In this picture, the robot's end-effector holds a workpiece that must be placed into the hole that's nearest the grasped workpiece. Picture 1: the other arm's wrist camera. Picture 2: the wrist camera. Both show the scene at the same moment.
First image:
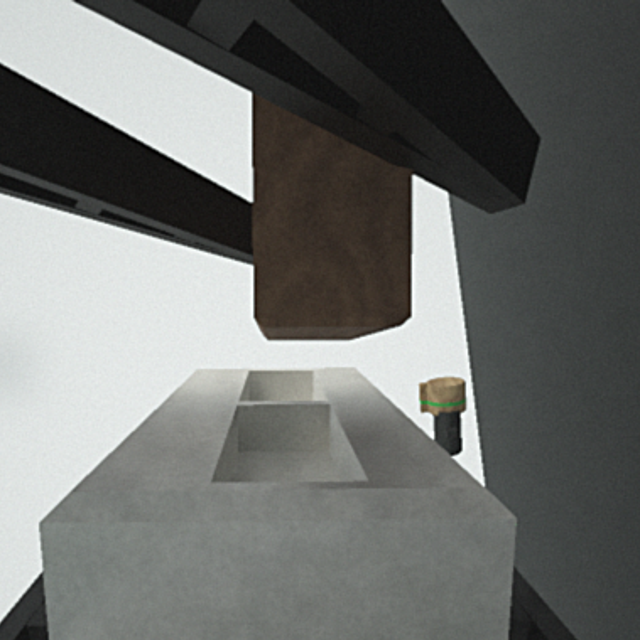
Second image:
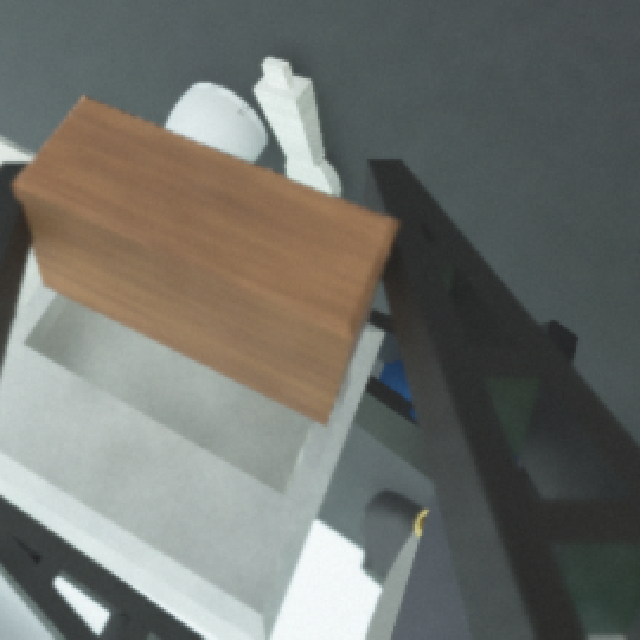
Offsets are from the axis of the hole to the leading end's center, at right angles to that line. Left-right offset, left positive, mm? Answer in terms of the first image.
-3.7 mm
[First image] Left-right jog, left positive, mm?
3.7 mm
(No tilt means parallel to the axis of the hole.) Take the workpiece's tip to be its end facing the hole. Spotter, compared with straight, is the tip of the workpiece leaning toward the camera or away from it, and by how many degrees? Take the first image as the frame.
Toward the camera, 7°
